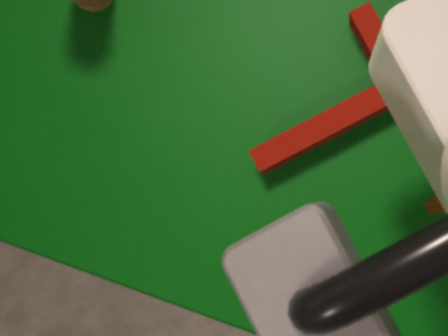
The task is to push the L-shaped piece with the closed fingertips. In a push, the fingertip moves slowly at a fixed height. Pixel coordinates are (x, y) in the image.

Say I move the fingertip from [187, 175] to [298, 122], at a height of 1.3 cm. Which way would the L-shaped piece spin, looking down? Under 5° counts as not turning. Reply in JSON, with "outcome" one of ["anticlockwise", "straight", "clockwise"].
{"outcome": "straight"}
